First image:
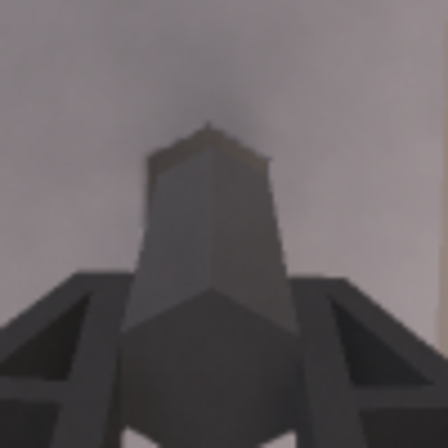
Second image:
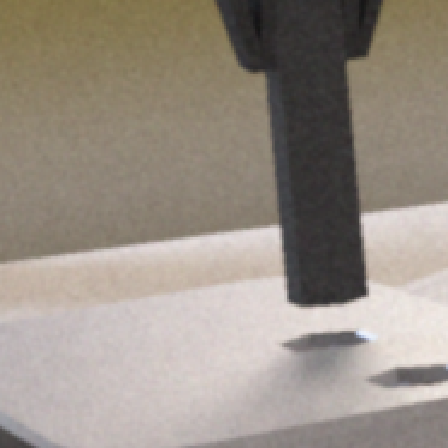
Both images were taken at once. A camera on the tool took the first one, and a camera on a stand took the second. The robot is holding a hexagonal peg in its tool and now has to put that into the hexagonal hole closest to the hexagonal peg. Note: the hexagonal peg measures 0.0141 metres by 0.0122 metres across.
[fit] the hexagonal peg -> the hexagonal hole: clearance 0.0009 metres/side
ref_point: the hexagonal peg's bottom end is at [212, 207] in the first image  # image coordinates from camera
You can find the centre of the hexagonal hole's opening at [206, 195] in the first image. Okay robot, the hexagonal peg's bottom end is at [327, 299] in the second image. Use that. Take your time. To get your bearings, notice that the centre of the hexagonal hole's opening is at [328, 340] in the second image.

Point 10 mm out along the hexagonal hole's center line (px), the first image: [206, 214]
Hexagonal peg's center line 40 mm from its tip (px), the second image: [305, 68]
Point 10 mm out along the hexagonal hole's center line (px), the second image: [322, 283]
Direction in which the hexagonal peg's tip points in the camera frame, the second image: [0.09, 0.99, 0.06]
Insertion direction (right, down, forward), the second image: [0.09, 0.99, 0.06]
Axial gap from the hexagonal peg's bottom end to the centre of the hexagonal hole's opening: 7 mm
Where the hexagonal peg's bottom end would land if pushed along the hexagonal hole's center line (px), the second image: [331, 340]
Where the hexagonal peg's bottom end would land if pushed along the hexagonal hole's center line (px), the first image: [213, 194]

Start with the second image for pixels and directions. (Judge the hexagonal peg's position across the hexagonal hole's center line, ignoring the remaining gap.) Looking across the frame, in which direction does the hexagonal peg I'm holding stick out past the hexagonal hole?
To the right.

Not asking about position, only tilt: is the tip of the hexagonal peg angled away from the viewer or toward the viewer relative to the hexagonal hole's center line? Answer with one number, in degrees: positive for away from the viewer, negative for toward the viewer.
0

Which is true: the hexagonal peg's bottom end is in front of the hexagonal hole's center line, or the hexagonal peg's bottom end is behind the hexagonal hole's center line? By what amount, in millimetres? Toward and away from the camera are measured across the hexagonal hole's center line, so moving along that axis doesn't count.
0 mm
